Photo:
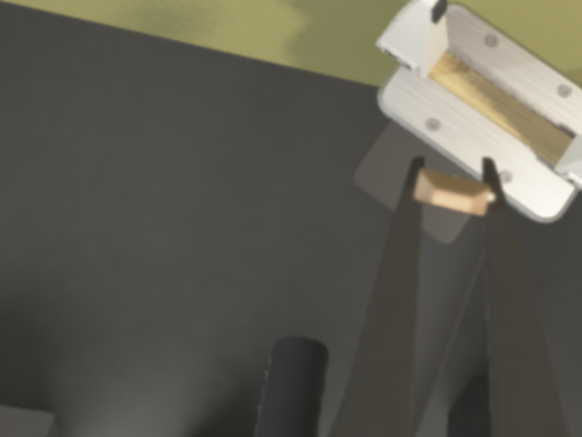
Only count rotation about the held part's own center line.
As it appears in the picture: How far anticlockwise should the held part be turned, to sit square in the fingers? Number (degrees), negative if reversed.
13

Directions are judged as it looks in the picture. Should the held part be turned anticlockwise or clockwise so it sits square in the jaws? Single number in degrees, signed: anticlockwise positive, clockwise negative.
13

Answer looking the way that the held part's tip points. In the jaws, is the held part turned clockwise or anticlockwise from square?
clockwise

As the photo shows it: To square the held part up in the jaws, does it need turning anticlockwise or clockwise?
anticlockwise
